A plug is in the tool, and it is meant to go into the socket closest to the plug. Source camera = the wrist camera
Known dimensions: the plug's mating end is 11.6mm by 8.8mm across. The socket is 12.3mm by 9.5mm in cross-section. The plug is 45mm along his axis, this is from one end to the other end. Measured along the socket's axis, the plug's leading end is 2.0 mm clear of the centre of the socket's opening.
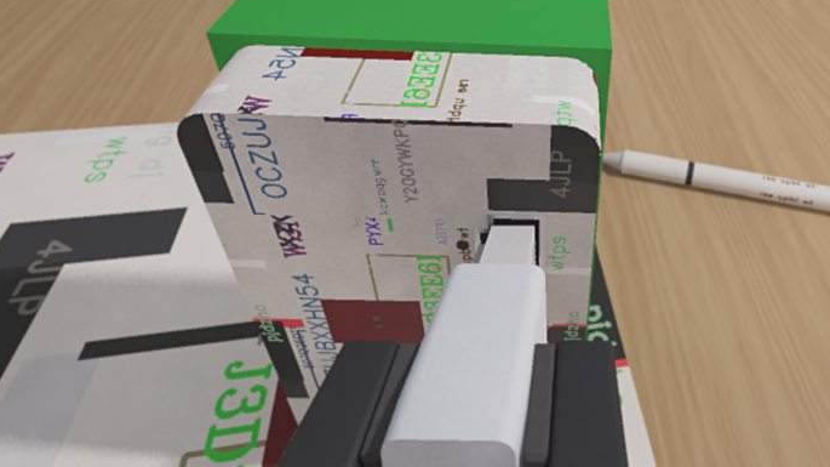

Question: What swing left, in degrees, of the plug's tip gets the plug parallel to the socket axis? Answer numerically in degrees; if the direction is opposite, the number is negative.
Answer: 4
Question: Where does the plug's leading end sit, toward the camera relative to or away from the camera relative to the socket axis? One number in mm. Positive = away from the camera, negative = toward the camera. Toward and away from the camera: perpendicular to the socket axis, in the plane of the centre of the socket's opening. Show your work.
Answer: Tip at (514, 258), socket at (516, 245)
Gap along the axis ≈ 2.0 mm
Pushed straight in, it lands at (515, 248)
Its miss has a component of 3.2 px away from the camera
Scale that way ≈ 4.21 px/mm
Offset = 3.2 / 4.21 = 0.8 mm
Final answer: 0.8
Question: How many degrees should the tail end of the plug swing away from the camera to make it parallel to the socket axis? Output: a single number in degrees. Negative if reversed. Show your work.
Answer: If it were straight, the plug would be seen about 49° from end-on
It's seen about 32° from end-on
Its tail end leans 49 - 32 = 17° toward the camera, so its tip points away from the camera
Final answer: 17
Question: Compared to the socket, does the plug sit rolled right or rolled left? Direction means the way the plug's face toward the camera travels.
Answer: Left
